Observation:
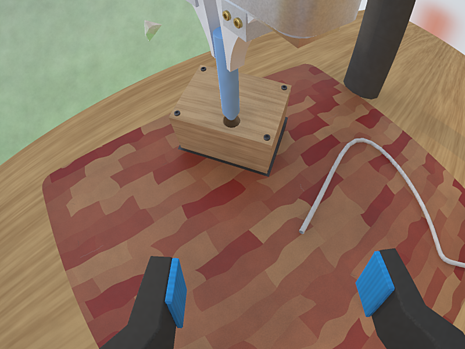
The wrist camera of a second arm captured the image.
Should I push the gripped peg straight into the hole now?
Yes. It's lined up and straight, so guide it straight in.
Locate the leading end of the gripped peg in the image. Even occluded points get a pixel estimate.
(231, 116)
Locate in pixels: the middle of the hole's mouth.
(231, 120)
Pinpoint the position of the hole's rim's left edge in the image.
(223, 121)
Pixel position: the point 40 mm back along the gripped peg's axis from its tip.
(228, 80)
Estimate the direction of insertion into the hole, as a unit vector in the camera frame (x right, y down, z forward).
[0.05, 0.39, 0.92]
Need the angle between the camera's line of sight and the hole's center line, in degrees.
36°
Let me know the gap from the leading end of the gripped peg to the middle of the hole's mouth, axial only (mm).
5 mm
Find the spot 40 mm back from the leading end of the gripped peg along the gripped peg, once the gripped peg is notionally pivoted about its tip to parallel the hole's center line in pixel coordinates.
(228, 80)
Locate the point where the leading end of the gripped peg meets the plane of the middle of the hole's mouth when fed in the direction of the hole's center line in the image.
(231, 120)
